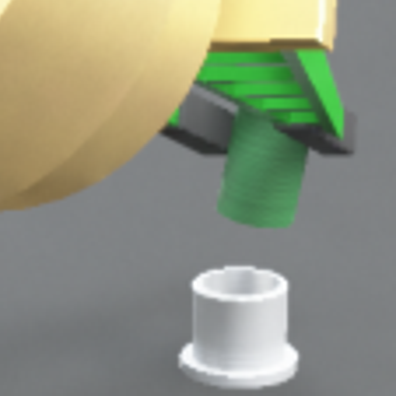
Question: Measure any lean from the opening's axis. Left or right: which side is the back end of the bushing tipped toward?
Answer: Right
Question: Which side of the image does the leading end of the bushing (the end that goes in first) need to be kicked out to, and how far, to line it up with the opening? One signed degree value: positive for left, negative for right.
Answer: -10°
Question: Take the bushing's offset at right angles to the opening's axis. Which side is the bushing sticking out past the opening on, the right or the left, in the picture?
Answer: right
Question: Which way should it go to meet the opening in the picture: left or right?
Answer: Left
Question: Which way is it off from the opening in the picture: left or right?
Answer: Right
